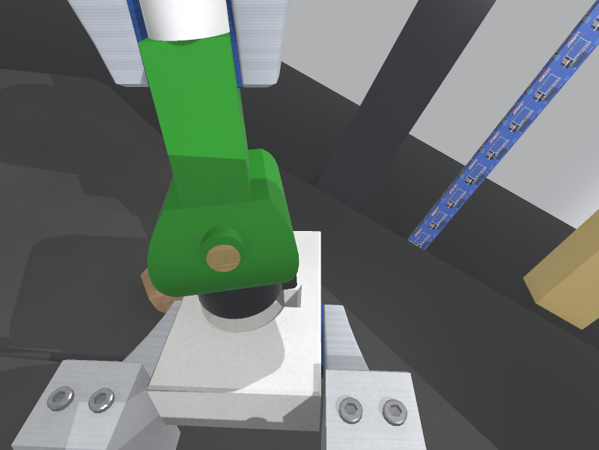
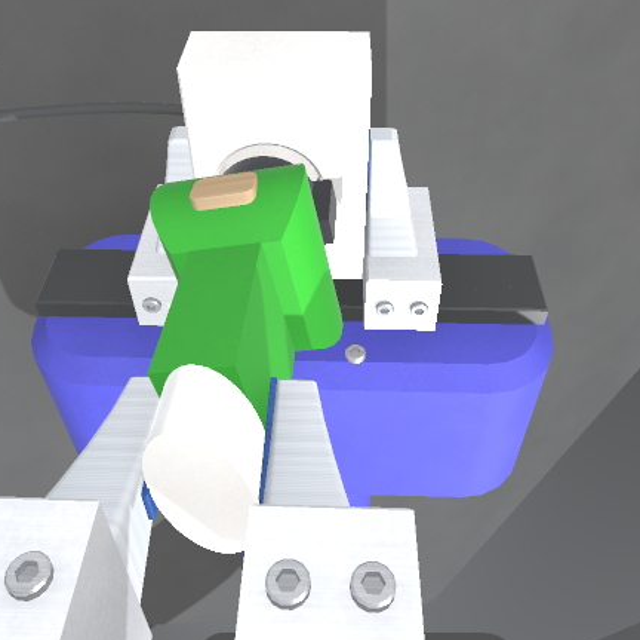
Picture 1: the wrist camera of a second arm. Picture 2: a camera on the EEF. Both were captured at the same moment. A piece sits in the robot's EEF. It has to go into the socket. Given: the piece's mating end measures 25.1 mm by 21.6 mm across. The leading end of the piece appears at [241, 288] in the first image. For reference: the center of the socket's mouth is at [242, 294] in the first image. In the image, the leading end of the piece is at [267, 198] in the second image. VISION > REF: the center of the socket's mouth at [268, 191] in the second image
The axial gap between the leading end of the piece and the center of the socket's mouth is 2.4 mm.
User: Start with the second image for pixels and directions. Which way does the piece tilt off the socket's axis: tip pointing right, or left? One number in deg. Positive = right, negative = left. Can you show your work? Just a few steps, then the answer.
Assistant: Tip at [267, 198]
50 mm back along its center line: [227, 383]
If it were straight, that would be at [240, 396]
The difference has a component of 14.7 px left
At about 6.56 px/mm, that's 14.7 / 6.56 = 2.2 mm
Its back end leans asin(2.2 / 50) = 3° that way, so its tip points right
Answer: 3
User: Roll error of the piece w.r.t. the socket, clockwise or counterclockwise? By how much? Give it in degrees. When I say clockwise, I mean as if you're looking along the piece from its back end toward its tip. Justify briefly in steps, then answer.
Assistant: Across its tip, its midline runs from [213, 205] to [323, 191]
Matched to the socket, that would run from [211, 196] to [324, 200]
So it's rolled about 11° counterclockwise
Answer: Counterclockwise, 11 deg
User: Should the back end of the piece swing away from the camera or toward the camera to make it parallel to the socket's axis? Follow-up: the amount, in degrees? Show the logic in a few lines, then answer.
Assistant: If it were straight, the piece would be seen about 38° from end-on
It's seen about 35° from end-on
Its back end leans 38 - 35 = 3° toward the camera, so its tip points away from the camera
Answer: Away, 3 deg
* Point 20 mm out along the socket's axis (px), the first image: [233, 234]
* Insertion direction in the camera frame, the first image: [0.01, 0.79, 0.61]
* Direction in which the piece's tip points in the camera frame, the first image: [0.05, 0.83, 0.56]
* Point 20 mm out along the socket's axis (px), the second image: [260, 254]
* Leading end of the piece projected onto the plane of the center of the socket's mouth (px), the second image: [268, 191]
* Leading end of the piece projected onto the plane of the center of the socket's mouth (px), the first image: [242, 294]
